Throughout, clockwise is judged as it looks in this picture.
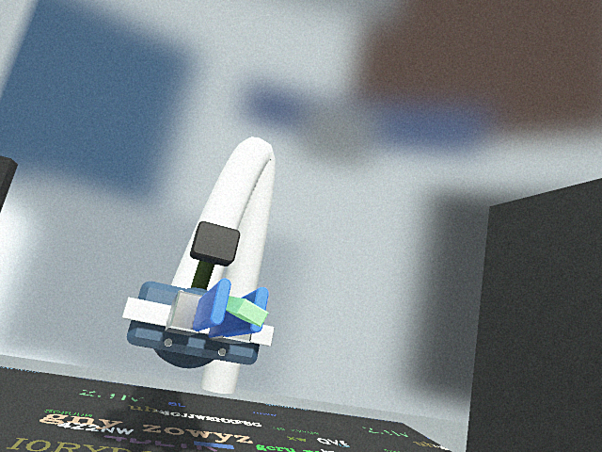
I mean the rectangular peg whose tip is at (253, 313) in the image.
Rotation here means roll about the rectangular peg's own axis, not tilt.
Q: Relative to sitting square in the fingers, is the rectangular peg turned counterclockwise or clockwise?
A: clockwise
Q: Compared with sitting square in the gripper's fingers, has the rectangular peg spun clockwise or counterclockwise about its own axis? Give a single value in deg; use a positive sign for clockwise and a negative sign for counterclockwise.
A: 17
